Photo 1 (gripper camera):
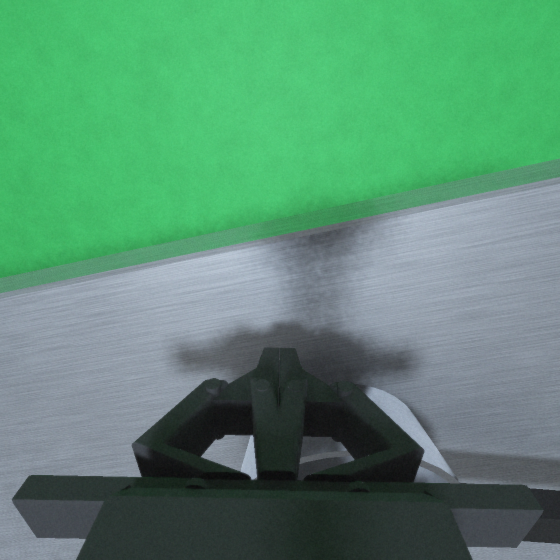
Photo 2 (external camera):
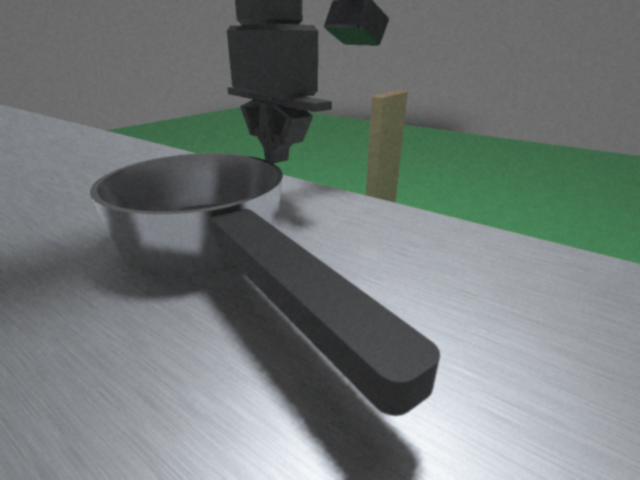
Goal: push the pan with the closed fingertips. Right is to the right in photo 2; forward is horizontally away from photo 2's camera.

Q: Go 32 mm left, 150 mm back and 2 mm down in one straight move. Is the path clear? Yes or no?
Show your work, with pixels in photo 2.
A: Path of the gripper's tip: [276, 160] to [181, 252]
Height above the table: 28 mm to 26 mm
After 27 mm, a finger hits the pan at [263, 159].
Answer: No
